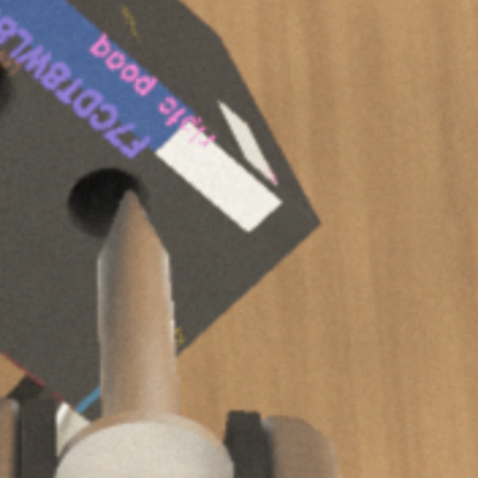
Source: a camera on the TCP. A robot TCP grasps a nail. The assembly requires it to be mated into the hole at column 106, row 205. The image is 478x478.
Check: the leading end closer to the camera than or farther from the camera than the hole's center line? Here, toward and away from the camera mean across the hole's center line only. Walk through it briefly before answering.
Leading end at [130, 195], hole at [106, 205]
Gap along the axis ≈ 8.1 mm
Pushed straight in, it lands at [110, 143]
Its miss has a component of 56.5 px closer to the camera
Scale that way ≈ 10.89 px/mm
Offset = 56.5 / 10.89 = 5.2 mm
Answer: closer

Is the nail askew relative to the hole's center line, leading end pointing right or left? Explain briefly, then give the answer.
Leading end at [130, 195]
20 mm back along its center line: [139, 388]
If it were straight, that would be at [186, 348]
The difference has a component of 58.3 px left
At about 15.16 px/mm, that's 58.3 / 15.16 = 3.8 mm
Its tail end leans asin(3.8 / 20) = 11° that way, so its leading end points right
Answer: right

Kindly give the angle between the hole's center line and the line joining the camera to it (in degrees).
32 degrees

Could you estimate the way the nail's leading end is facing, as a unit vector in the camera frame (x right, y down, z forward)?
[0.04, -0.49, 0.87]

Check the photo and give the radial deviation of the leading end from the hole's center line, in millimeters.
5.6 mm
